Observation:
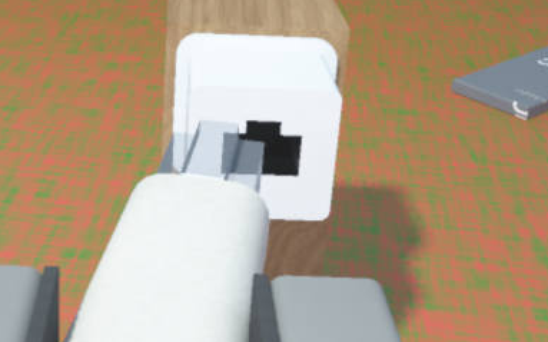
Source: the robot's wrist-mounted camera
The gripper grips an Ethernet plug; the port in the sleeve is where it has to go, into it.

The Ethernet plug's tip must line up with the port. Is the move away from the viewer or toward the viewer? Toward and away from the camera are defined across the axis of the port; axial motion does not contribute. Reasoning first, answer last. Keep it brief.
Tip at (217, 159), port at (261, 154)
Gap along the axis ≈ 18.2 mm
Pushed straight in, it lands at (212, 102)
Its miss has a component of 58.8 px toward the viewer
Scale that way ≈ 6.03 px/mm
Offset = 58.8 / 6.03 = 9.8 mm
Answer: Away

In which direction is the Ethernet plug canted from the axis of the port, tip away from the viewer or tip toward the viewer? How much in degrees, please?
Away, 2°
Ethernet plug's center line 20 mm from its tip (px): (191, 243)
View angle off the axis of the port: 28°
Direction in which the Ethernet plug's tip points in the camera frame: [0.18, -0.31, 0.93]
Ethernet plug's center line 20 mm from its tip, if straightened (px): (225, 246)
